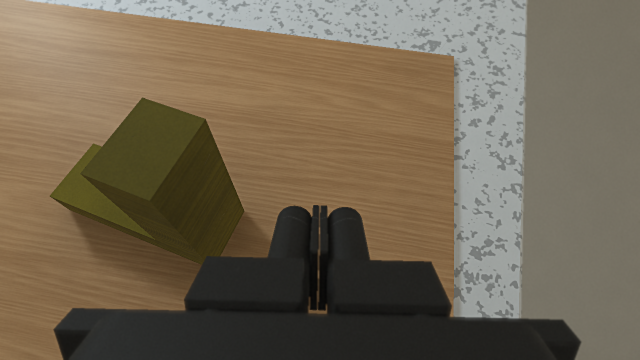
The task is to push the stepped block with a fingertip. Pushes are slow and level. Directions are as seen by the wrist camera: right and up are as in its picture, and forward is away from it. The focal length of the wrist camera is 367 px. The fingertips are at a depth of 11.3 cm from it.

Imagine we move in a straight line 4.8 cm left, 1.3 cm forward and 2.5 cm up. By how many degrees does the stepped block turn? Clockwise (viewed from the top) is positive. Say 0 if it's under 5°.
-11
